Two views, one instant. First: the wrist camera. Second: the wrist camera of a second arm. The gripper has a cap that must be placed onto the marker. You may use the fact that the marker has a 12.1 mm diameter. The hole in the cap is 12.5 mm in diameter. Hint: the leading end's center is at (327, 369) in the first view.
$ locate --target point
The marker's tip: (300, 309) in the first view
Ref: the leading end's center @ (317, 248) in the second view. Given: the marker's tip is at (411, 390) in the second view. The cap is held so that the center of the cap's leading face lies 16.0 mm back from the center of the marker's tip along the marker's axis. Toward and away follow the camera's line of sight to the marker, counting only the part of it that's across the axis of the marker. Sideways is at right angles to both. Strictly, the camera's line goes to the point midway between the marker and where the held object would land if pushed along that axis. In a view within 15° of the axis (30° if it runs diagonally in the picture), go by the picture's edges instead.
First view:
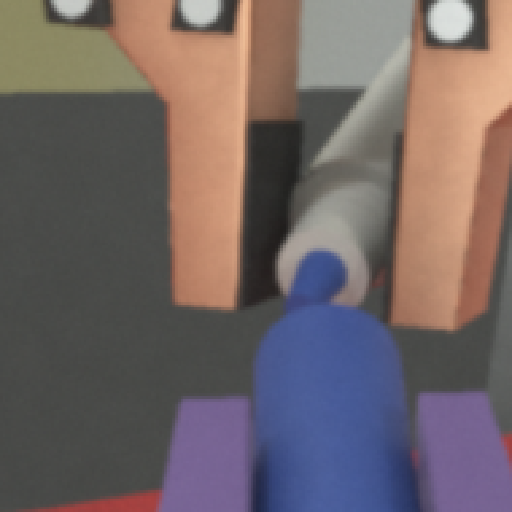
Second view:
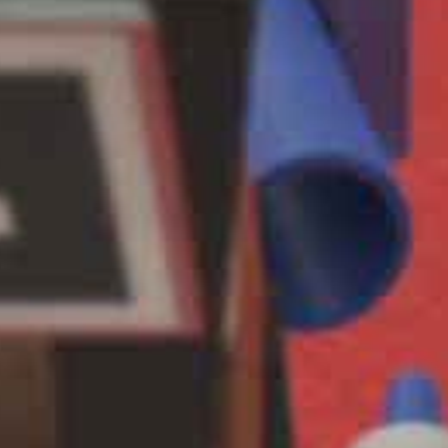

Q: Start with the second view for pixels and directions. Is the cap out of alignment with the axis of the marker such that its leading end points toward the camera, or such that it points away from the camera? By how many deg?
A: toward, 1.0°

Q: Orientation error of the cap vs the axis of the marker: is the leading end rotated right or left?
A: right

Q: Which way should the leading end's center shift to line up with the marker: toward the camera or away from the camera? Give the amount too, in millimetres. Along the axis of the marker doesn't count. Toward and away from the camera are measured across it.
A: away, 0.4 mm

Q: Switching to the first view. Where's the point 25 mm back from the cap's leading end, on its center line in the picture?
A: (335, 488)

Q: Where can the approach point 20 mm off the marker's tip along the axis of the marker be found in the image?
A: (251, 385)

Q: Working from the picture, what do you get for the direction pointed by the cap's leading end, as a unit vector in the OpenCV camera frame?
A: [-0.03, -0.51, 0.86]

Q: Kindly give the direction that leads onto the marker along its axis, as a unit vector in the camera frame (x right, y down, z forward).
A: [0.23, -0.49, 0.84]

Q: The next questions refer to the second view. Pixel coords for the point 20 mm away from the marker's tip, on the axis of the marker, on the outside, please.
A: (410, 225)

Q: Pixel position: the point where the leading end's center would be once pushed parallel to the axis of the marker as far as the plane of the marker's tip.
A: (311, 382)

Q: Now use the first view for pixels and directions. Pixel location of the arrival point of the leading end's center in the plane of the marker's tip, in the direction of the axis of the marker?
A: (362, 308)

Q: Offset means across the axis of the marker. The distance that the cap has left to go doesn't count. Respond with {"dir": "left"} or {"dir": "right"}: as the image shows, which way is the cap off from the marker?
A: {"dir": "right"}

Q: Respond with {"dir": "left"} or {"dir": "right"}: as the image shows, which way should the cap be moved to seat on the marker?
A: {"dir": "left"}
